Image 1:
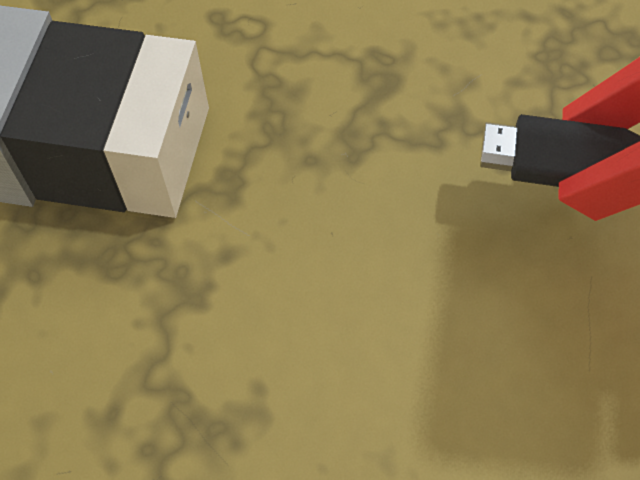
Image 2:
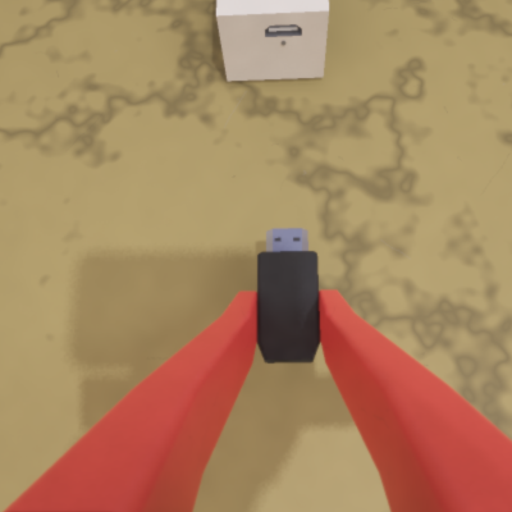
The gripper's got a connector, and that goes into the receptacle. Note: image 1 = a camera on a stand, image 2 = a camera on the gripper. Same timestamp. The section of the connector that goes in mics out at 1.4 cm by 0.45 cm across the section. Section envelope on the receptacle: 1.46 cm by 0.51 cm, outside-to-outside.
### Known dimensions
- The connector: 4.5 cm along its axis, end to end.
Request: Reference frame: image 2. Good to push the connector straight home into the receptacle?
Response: Yes. It's lined up and straight, so guide it straight in.
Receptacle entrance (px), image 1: (184, 103)
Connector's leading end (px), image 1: (482, 142)
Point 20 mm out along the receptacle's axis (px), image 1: (251, 111)
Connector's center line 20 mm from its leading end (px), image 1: (554, 152)
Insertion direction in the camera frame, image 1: [-0.98, -0.14, 0.10]
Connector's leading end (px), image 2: (287, 231)
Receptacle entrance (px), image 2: (283, 30)
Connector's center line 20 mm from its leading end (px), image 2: (287, 286)
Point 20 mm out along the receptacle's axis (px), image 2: (283, 71)
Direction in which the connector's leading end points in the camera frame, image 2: [0.00, -0.96, 0.29]
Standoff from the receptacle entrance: 87.3 mm
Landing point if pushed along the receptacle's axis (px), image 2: (283, 30)
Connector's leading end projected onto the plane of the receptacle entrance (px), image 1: (184, 102)
